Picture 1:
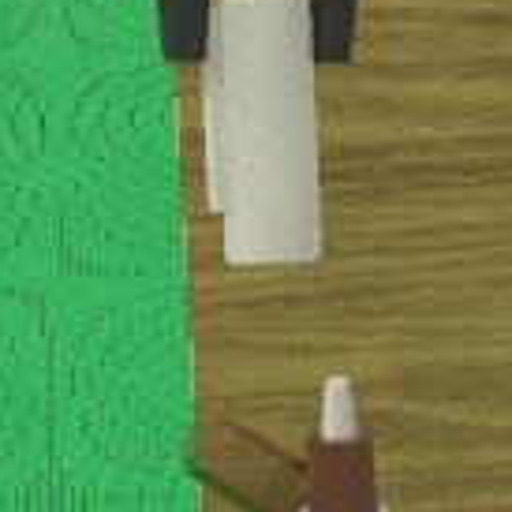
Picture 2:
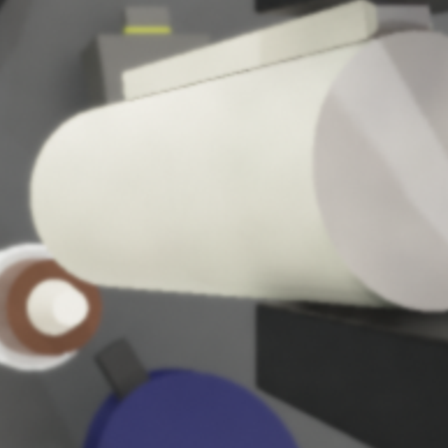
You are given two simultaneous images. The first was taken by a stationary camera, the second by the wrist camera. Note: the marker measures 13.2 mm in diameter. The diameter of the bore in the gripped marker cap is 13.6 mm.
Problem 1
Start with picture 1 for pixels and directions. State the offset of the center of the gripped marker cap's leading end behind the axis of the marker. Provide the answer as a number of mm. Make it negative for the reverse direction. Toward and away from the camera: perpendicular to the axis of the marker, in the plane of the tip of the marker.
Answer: -2.5

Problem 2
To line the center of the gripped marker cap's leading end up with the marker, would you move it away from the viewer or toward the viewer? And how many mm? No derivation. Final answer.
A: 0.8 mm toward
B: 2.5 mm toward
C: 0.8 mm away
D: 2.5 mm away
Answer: D

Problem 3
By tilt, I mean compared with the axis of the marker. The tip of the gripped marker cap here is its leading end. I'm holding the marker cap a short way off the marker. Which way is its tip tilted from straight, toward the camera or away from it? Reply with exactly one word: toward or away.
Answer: toward

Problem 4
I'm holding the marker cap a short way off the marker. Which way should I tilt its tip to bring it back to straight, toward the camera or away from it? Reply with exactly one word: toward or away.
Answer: away
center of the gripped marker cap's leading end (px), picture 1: [273, 261]
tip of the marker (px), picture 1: [337, 380]
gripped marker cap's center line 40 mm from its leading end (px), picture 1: [262, 30]
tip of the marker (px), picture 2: [70, 307]
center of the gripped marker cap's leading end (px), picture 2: [112, 196]
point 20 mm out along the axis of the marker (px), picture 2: [108, 308]
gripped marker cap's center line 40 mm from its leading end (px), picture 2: [370, 174]
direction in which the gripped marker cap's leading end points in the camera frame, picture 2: [-0.41, 0.11, 0.90]
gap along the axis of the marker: 23.4 mm
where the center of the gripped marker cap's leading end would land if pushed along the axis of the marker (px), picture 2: [67, 213]
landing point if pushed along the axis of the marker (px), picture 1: [280, 387]
